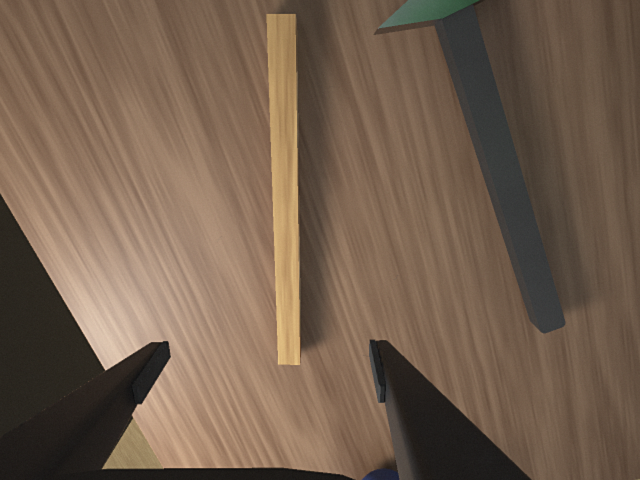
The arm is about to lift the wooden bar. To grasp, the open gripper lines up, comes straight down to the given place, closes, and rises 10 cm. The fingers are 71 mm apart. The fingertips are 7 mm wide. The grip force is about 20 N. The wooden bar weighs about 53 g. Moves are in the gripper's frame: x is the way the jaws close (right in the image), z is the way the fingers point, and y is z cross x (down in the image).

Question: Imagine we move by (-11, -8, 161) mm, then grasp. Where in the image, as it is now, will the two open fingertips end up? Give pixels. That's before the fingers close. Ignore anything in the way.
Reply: (233, 214) and (329, 213)

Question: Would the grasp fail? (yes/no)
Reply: yes

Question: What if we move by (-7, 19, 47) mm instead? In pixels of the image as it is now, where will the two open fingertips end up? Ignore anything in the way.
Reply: (196, 327) and (342, 326)

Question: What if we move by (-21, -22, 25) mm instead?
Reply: (133, 264) and (310, 262)

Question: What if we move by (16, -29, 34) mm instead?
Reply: (229, 240) and (400, 238)

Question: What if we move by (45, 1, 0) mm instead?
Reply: (297, 351) and (496, 350)
